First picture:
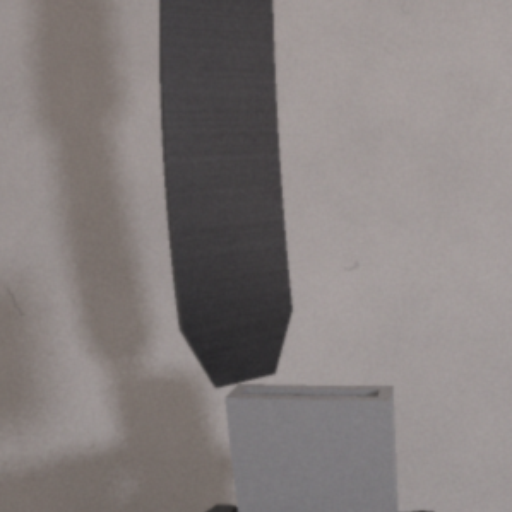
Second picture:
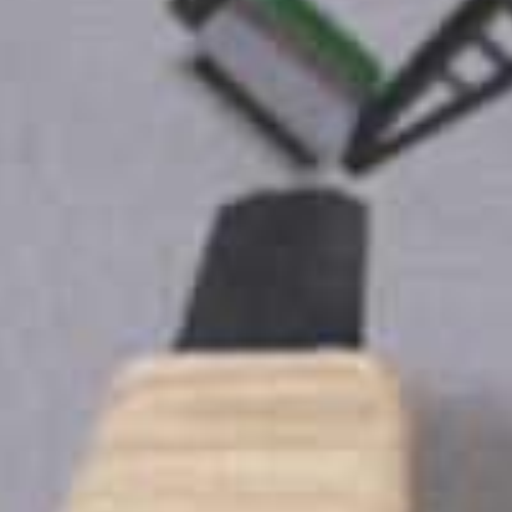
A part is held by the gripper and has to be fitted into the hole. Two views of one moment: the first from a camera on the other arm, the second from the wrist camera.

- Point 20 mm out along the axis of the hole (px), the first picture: [302, 227]
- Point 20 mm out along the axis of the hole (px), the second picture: [231, 152]

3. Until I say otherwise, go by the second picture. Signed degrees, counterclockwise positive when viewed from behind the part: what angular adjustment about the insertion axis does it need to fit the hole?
-44

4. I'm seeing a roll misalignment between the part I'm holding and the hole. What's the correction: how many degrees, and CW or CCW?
44° CW
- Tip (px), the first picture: [245, 380]
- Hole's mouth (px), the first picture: [310, 392]
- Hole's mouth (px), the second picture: [254, 112]
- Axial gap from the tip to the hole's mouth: 0.4 mm
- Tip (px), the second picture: [298, 191]

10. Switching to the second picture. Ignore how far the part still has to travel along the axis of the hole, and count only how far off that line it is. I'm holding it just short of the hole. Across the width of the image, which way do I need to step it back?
To the left.

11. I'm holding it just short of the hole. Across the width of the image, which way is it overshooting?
To the right.
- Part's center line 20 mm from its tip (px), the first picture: [228, 224]

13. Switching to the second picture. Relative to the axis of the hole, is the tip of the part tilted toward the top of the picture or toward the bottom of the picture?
Up

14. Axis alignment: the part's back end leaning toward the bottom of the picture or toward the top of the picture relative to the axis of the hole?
Down
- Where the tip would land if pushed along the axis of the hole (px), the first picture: [245, 383]

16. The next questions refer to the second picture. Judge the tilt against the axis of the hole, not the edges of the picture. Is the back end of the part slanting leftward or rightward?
It slants rightward.

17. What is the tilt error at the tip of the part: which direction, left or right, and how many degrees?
Left, 2°
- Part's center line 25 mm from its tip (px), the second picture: [284, 264]

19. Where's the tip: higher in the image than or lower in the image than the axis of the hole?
Lower
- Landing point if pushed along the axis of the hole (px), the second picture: [298, 190]

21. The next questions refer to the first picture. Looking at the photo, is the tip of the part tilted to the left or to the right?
To the right.

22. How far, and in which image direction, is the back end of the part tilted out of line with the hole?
3° to the left
